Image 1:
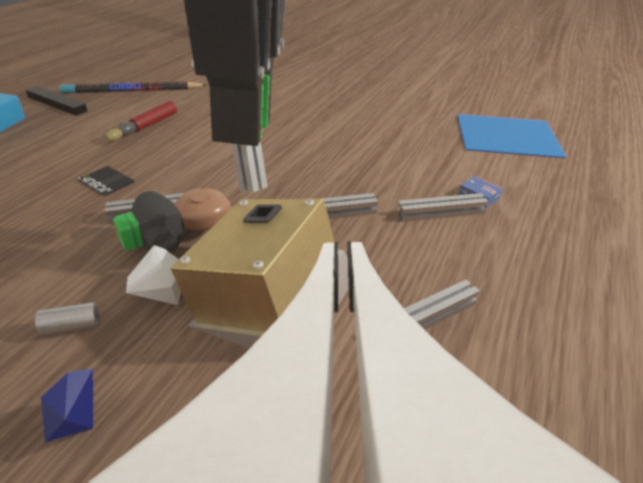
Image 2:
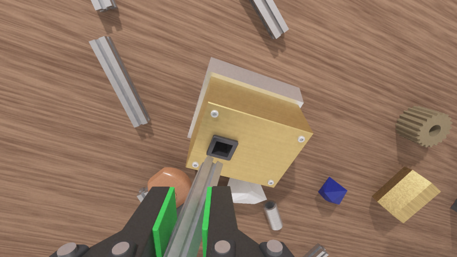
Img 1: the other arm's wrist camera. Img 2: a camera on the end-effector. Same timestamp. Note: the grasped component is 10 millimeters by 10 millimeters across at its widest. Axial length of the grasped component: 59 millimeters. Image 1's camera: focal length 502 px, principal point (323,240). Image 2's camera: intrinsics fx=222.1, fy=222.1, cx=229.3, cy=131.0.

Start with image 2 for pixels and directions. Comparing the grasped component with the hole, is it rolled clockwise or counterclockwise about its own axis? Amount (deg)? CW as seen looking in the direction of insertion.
Clockwise, 12°

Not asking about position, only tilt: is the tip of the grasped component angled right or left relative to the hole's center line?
Right

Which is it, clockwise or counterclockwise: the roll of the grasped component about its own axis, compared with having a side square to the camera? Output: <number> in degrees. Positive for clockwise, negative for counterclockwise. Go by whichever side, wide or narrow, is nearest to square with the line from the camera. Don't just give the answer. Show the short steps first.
Across its tip, its midline runs from (204,160) to (218,169)
Square to the camera, that would run from (203,162) to (219,167)
So it's rolled about 15° clockwise
Answer: +15

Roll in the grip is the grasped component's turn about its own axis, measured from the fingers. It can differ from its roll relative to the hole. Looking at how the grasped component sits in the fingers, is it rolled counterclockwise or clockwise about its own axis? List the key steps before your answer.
Across its tip, its midline runs from (204,160) to (218,169)
Square in the fingers, that would run from (202,163) to (220,165)
So it's rolled about 32° clockwise
Answer: Clockwise

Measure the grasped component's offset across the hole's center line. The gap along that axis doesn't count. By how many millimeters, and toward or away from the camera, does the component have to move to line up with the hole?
2.5 mm toward the camera.

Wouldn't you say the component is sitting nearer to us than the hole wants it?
No

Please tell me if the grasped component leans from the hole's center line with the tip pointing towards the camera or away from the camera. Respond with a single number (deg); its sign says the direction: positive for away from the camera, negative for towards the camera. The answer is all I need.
+5
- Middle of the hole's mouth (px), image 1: (261,211)
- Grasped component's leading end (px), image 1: (253,188)
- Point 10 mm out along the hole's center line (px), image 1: (256,194)
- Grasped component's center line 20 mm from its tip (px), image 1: (247,150)
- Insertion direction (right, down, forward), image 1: [0.23, 0.83, 0.50]
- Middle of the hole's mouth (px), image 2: (222,149)
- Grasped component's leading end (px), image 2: (211,164)
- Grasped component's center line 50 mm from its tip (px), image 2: (181,248)
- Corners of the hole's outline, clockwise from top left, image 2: (216,141), (233,145), (227,157), (211,153)
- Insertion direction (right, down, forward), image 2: [-0.02, -0.60, 0.80]
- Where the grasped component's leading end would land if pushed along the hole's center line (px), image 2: (212,152)
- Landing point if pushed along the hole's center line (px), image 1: (259,206)

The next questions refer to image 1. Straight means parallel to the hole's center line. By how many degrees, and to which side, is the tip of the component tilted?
9° to the left

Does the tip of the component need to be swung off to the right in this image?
Yes.
